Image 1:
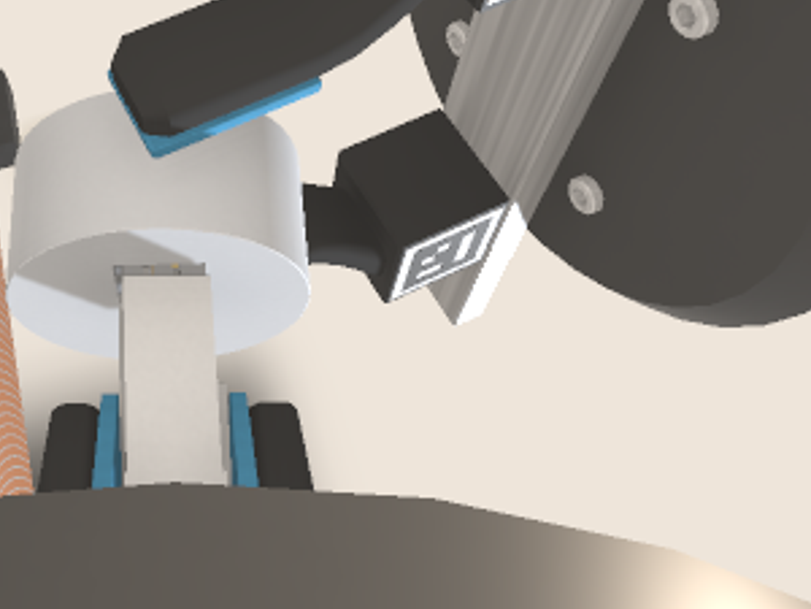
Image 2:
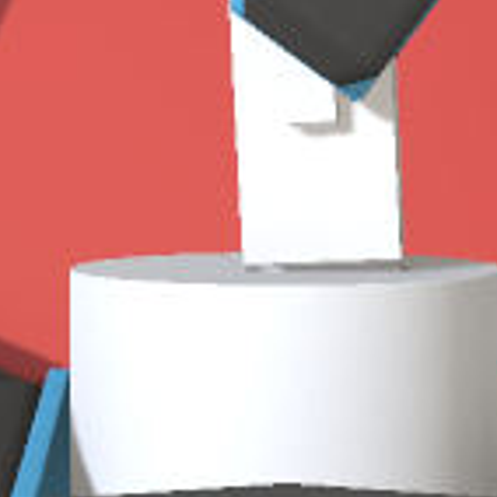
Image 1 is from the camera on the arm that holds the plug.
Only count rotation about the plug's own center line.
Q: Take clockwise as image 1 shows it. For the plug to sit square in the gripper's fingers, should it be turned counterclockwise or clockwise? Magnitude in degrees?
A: counterclockwise, 5 deg

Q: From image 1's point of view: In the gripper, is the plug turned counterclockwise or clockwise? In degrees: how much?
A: clockwise, 5 deg

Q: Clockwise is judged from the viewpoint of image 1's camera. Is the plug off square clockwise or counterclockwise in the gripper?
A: clockwise
